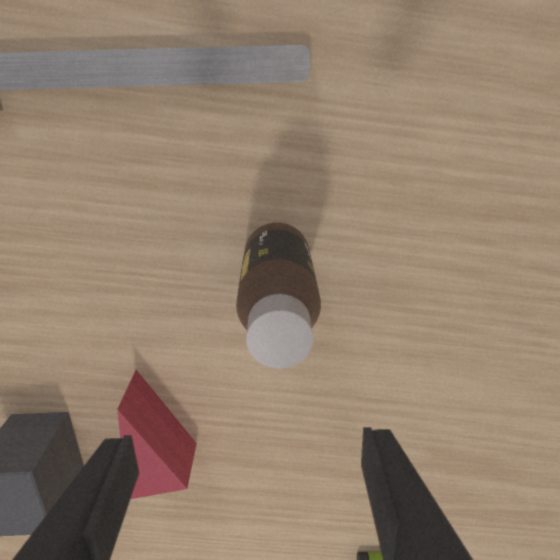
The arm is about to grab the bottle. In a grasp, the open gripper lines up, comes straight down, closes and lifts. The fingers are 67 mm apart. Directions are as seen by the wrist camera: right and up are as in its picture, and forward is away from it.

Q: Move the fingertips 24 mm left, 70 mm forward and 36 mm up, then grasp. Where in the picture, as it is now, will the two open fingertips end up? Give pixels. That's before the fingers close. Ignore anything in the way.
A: [133, 314] and [281, 310]

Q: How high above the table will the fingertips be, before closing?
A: 85 mm

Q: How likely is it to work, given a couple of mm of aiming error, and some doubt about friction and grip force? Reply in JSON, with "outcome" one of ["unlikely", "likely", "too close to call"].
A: {"outcome": "unlikely"}
